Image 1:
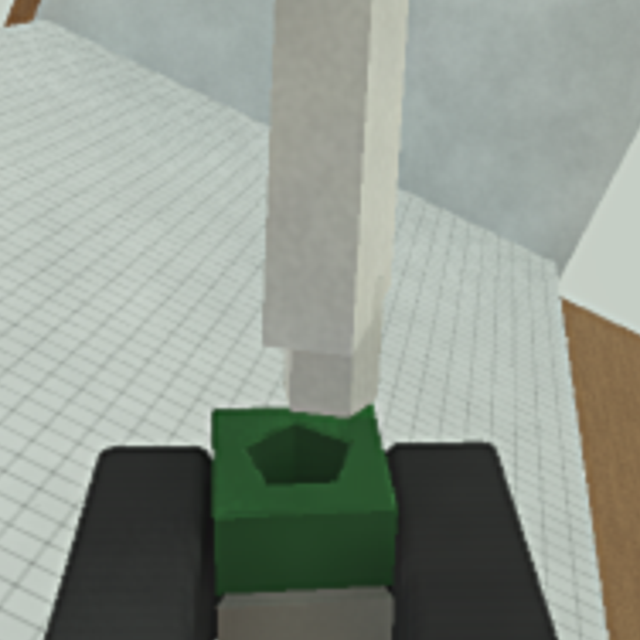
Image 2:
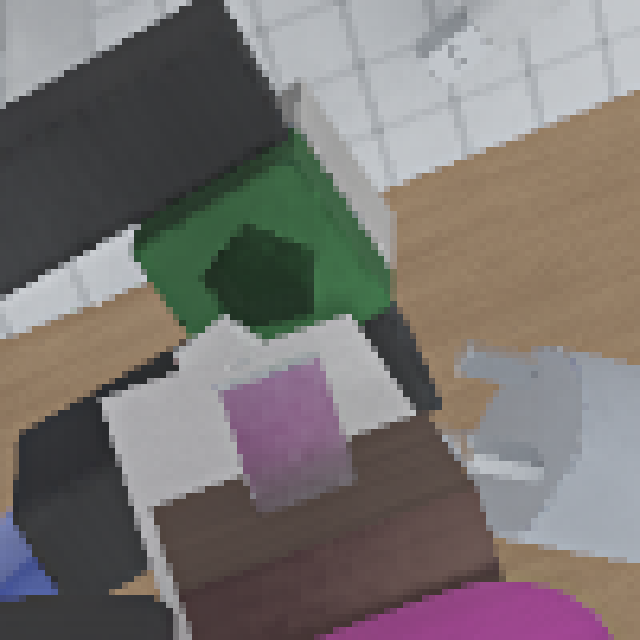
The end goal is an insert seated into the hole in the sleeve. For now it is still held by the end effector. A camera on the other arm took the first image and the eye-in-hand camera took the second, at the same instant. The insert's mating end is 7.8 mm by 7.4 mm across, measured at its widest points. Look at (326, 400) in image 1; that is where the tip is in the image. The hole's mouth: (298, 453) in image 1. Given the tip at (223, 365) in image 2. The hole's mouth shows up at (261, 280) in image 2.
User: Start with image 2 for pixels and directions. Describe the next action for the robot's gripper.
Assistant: Tilt the insert's back end 11.7 degrees left and 5.8 degrees away from the camera, pivoting on its tip. Roll it 16.8 degrees counterclockwise, as seen from its back end. Shift the insert 2 mm right and 4 mm towards the camera. Then push it straight in.
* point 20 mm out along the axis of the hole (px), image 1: (298, 244)
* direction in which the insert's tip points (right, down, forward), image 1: [-0.04, 0.97, 0.23]
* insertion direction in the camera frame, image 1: [0.00, 0.90, 0.44]
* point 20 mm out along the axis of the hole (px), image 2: (246, 379)
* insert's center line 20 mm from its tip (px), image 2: (267, 457)
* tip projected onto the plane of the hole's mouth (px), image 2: (230, 325)
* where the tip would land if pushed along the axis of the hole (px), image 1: (326, 482)
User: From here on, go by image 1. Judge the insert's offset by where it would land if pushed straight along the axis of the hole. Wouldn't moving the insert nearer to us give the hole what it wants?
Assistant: No
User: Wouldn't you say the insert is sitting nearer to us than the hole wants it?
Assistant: Yes
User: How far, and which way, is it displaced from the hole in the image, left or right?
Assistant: 2 mm right
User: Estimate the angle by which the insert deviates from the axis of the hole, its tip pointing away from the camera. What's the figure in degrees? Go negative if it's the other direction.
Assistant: -12.8
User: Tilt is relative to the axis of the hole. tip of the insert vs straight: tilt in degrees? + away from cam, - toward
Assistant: -12.8°
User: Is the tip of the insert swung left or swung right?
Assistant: It's swung left.
